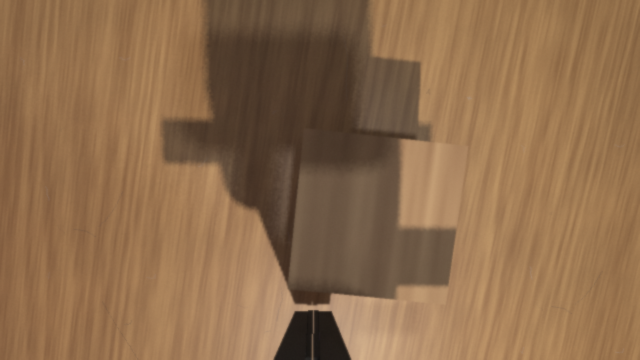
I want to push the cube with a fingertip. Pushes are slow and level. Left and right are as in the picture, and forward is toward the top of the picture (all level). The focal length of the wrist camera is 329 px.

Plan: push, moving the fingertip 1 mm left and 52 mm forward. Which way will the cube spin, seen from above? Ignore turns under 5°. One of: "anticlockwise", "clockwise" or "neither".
clockwise
